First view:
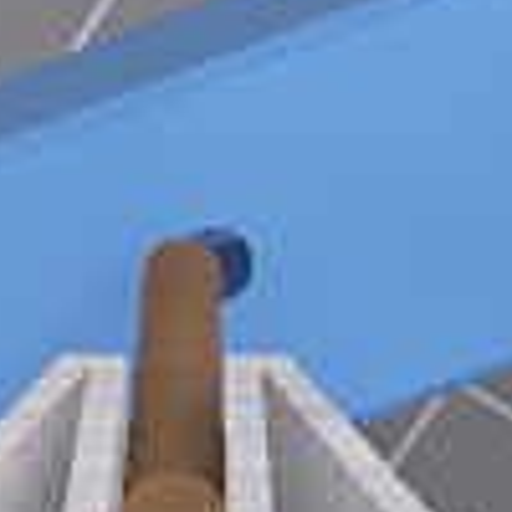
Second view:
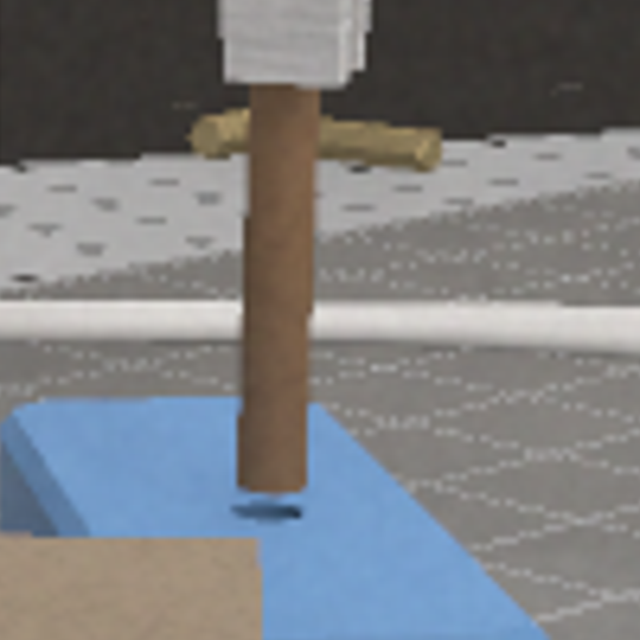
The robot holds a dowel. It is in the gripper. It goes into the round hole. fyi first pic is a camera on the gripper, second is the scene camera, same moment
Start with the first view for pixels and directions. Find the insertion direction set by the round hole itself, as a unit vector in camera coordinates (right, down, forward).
[0.00, -0.25, 0.97]
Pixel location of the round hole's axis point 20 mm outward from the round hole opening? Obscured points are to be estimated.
(217, 364)
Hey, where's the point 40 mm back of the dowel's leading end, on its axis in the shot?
(173, 502)
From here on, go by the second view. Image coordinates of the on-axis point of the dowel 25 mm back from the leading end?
(282, 159)
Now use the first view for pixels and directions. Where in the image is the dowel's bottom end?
(182, 273)
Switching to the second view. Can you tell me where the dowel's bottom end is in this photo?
(270, 486)
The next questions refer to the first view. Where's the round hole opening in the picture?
(214, 265)
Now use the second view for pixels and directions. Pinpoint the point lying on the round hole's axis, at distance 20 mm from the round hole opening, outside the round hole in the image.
(272, 250)
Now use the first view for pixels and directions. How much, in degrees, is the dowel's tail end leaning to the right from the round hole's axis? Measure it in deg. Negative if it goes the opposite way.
0
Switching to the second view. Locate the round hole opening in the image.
(267, 511)
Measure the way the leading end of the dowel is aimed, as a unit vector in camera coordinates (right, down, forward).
[-0.03, 0.98, 0.22]
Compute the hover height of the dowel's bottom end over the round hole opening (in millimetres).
1 mm
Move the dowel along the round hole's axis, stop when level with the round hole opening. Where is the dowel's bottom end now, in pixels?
(270, 504)
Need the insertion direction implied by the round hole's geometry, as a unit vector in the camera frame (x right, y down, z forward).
[-0.01, 0.98, 0.22]
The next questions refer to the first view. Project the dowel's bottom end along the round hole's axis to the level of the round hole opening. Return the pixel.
(182, 267)
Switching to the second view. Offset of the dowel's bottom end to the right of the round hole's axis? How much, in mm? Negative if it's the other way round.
0
